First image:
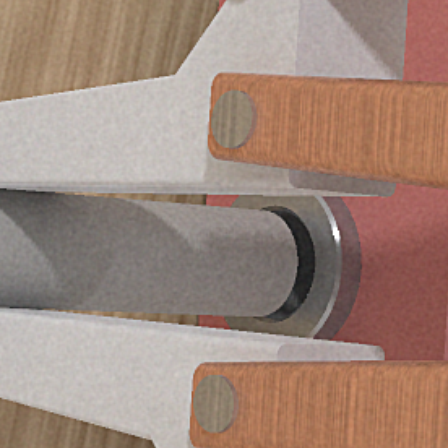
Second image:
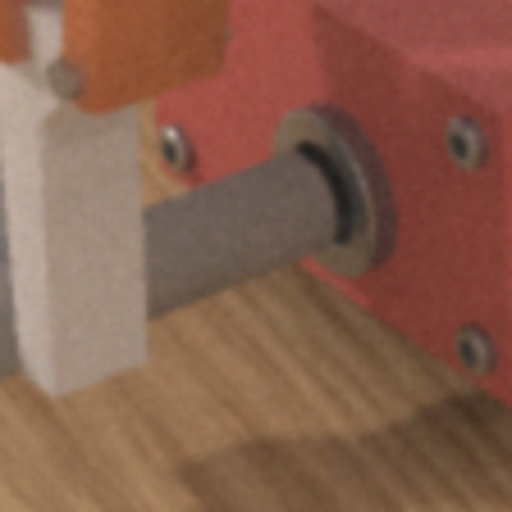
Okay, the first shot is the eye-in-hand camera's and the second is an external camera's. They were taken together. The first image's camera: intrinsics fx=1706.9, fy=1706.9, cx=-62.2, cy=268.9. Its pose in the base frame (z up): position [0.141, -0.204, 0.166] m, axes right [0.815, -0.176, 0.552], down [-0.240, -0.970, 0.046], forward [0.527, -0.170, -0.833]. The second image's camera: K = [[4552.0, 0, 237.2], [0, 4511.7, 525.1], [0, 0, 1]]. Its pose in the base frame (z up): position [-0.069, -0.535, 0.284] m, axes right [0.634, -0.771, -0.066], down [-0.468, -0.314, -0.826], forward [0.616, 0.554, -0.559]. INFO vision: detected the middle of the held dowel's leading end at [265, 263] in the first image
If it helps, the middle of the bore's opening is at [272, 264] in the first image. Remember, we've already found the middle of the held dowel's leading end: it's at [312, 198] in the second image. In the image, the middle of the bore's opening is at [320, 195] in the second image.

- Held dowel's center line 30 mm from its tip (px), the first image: [54, 251]
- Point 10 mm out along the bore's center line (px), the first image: [206, 260]
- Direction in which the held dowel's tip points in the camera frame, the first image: [0.83, 0.04, 0.55]
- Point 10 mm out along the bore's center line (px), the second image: [247, 224]
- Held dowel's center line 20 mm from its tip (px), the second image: [166, 256]
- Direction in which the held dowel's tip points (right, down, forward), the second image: [0.82, -0.36, 0.44]
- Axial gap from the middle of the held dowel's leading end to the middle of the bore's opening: 1.1 mm
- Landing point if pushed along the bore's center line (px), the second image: [320, 195]
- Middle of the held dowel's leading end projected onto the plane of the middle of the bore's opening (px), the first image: [272, 264]
